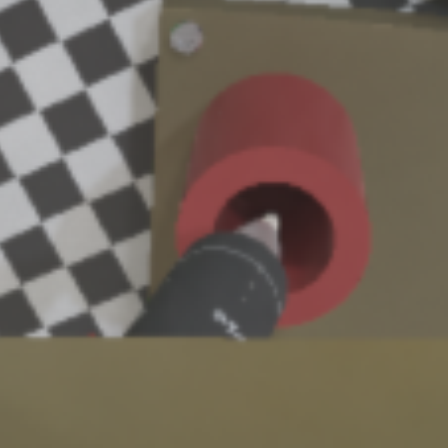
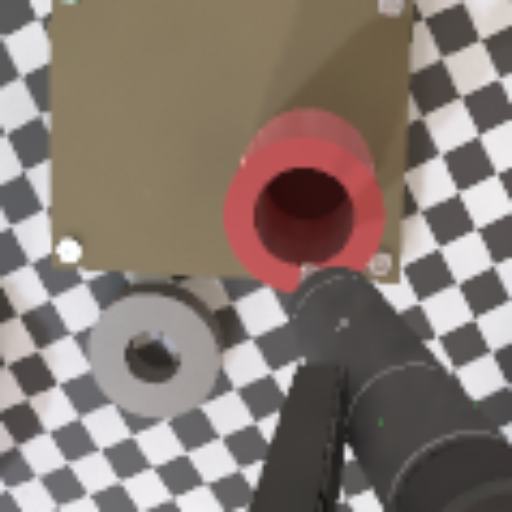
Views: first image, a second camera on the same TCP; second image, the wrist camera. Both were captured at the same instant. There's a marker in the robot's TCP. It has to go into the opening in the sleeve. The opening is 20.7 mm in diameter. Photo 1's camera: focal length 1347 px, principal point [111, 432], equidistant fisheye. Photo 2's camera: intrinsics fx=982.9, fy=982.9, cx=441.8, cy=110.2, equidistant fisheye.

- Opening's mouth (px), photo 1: [273, 239]
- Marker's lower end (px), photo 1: [271, 220]
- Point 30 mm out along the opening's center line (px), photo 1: [271, 316]
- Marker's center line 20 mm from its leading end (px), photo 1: [242, 267]
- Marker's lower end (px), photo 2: [306, 268]
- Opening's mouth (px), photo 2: [304, 217]
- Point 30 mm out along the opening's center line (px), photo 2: [300, 257]
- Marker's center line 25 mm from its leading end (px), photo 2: [332, 309]
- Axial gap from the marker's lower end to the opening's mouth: 11 mm
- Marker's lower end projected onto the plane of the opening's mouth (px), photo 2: [307, 253]
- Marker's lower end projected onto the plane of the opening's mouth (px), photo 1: [272, 197]
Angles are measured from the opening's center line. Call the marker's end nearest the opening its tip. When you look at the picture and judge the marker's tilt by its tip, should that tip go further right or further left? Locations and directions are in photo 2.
The tip should go further right.
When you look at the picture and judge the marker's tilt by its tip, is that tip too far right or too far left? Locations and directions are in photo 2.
The tip is too far left.
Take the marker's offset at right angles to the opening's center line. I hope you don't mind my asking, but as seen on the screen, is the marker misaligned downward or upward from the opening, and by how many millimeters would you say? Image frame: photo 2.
Downward, 8 mm
